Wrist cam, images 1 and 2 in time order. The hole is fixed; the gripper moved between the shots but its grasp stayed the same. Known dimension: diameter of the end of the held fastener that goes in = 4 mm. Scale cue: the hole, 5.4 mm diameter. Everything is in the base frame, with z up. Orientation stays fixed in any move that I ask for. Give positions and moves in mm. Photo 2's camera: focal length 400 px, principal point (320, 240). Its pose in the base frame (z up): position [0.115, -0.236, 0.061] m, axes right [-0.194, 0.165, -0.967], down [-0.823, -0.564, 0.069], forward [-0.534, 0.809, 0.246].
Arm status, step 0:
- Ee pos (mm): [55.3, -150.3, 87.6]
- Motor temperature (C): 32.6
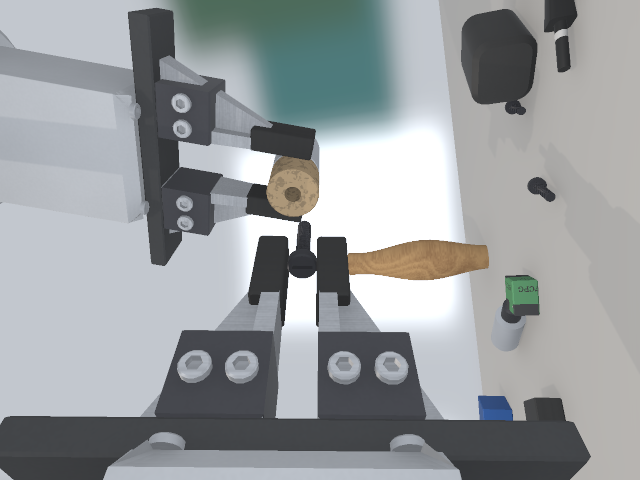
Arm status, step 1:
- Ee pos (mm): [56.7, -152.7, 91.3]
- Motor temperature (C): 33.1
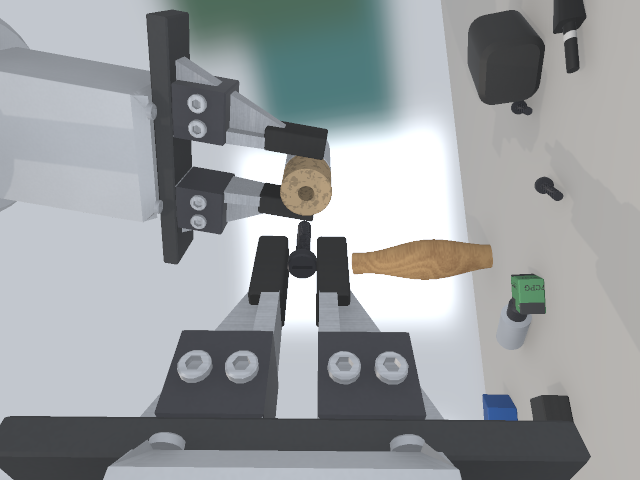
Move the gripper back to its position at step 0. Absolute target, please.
[55.3, -150.3, 87.6]
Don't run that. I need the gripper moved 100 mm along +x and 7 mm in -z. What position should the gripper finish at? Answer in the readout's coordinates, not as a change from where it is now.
[156.7, -152.7, 84.3]
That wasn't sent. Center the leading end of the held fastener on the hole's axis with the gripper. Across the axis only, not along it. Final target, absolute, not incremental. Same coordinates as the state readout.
[59.5, -152.6, 90.7]
